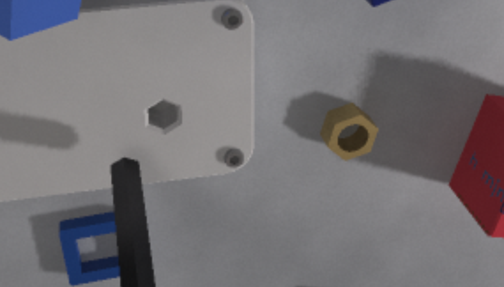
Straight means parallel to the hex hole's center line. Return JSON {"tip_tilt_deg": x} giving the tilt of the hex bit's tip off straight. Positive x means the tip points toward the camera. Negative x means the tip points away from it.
{"tip_tilt_deg": 9}
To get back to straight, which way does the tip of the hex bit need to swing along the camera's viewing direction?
Away from the camera
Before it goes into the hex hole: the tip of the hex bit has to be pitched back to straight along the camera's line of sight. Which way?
Away from the lens
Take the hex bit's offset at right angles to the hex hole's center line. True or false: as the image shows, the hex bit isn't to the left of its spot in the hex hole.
False
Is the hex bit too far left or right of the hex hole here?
left
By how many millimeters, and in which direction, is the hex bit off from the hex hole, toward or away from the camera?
7.1 mm away from the camera
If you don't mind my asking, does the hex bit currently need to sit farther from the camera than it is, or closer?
closer
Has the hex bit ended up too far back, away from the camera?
Yes
